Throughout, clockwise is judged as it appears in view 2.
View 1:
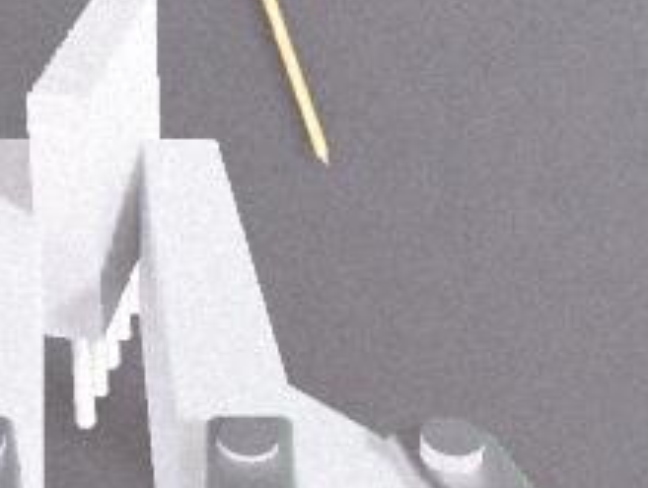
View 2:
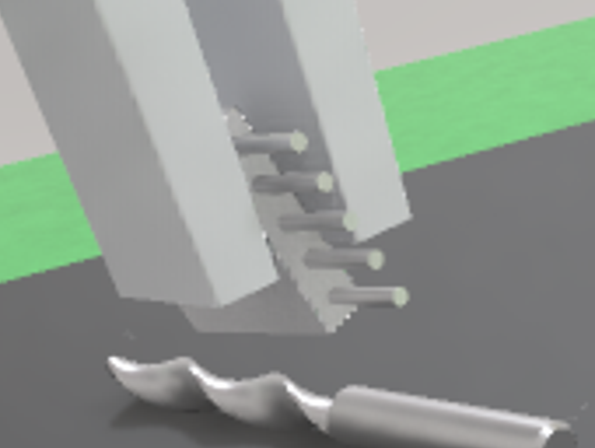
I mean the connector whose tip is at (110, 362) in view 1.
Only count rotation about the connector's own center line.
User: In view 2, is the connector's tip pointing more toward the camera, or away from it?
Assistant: toward

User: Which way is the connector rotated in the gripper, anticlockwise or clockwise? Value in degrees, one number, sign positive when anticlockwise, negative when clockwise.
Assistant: 16

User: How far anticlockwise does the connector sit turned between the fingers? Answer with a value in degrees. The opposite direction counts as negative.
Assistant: 16
